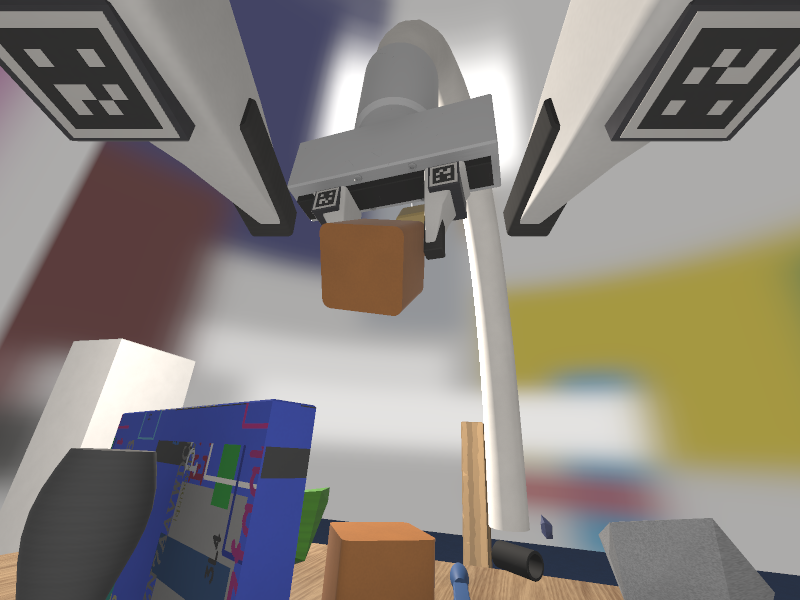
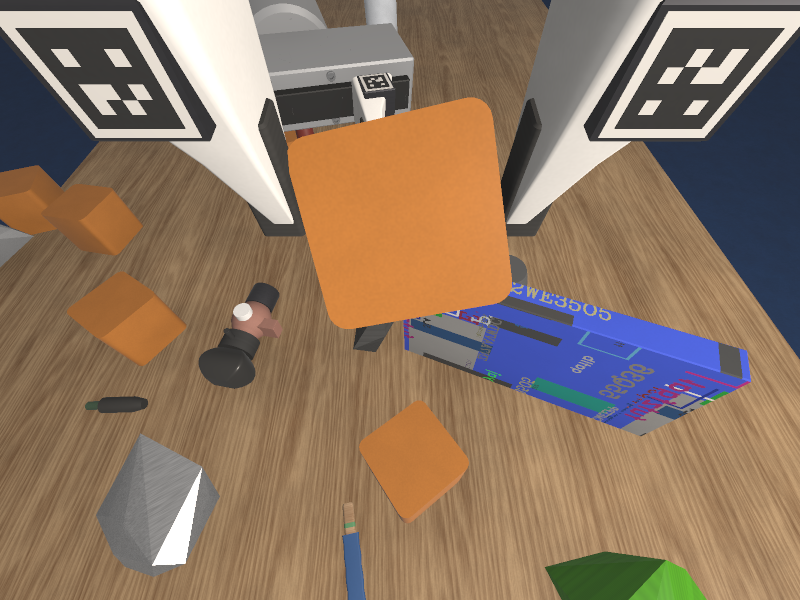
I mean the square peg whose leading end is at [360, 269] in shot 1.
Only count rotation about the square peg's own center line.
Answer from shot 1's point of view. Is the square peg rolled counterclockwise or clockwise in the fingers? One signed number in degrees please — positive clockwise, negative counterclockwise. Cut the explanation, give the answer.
11.5
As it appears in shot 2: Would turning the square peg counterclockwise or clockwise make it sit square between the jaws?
Clockwise
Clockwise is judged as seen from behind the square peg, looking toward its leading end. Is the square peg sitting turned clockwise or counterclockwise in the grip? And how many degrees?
Counterclockwise, 11.5°
